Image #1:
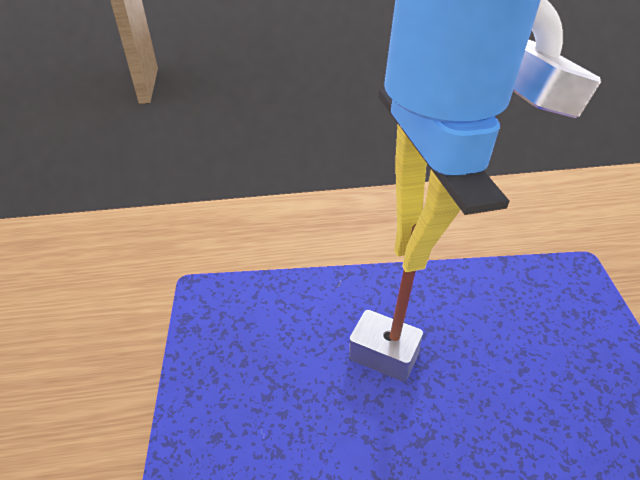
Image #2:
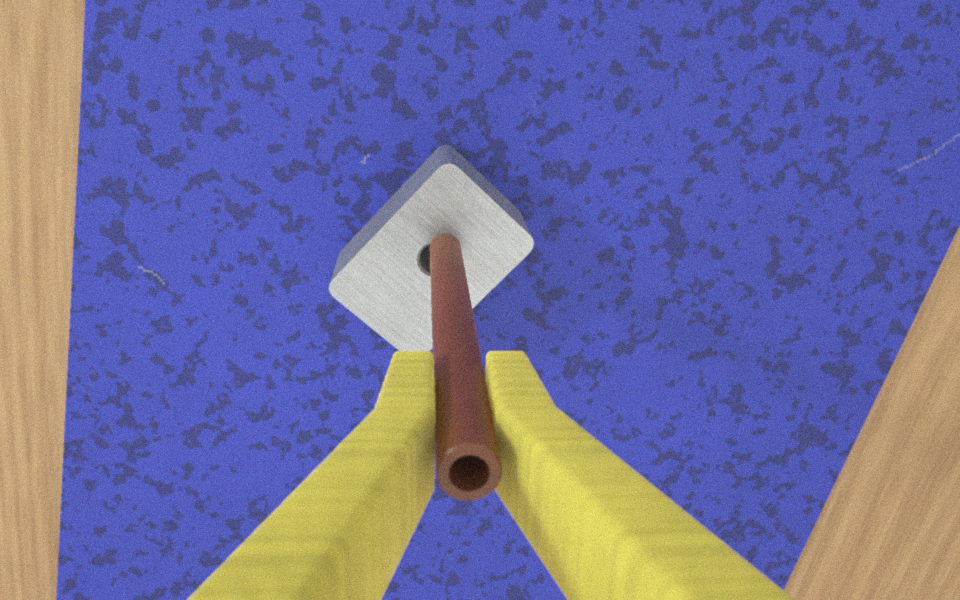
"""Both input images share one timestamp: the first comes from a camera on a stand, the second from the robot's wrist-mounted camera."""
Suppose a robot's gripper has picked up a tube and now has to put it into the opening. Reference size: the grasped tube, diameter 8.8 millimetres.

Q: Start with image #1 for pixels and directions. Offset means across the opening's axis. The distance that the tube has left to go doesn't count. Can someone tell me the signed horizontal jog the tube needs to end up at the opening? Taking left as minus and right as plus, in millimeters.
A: -4.5 mm
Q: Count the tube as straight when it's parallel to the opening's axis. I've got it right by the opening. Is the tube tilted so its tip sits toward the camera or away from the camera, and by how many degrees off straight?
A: Tip toward the camera, 1.7°
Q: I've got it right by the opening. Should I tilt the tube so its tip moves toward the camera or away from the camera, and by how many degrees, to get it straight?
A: Tip away from the camera, 1.7°
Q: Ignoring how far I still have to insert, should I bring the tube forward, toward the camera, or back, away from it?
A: I should bring it back.
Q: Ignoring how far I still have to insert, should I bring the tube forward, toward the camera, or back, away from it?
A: I should bring it back.
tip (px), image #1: [394, 336]
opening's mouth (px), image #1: [389, 335]
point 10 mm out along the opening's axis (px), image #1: [390, 328]
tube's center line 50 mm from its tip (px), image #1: [404, 295]
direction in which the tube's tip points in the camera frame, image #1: [-0.04, 0.74, 0.67]
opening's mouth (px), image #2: [435, 259]
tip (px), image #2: [445, 248]
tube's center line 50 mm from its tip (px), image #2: [451, 307]
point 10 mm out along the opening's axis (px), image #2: [435, 271]
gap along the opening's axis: 0.9 mm
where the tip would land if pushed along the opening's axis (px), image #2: [445, 247]
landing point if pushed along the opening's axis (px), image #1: [394, 337]
